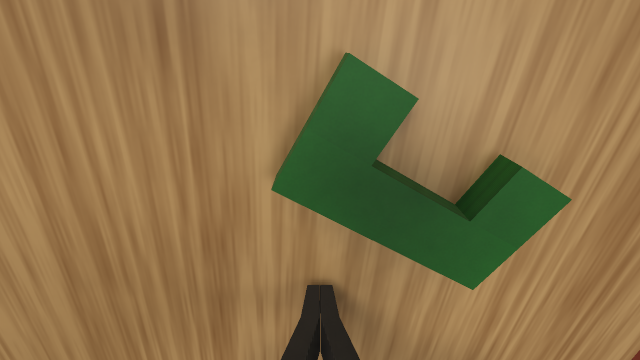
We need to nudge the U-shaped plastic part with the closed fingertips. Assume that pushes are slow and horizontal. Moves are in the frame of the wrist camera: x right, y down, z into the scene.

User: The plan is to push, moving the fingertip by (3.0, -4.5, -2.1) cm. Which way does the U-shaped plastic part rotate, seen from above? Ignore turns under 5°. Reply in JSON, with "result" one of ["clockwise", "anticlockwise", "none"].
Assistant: {"result": "none"}

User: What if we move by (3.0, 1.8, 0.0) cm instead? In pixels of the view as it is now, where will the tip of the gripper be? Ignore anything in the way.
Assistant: (387, 342)

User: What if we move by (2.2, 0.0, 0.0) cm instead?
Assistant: (369, 302)

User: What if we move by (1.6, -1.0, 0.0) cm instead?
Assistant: (356, 281)
